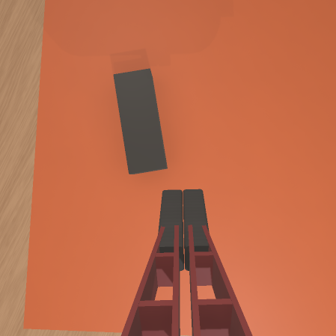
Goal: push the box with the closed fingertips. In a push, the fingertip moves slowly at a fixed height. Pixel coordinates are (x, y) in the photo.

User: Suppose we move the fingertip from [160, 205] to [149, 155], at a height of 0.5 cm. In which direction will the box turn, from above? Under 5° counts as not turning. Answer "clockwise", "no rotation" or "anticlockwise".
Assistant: no rotation
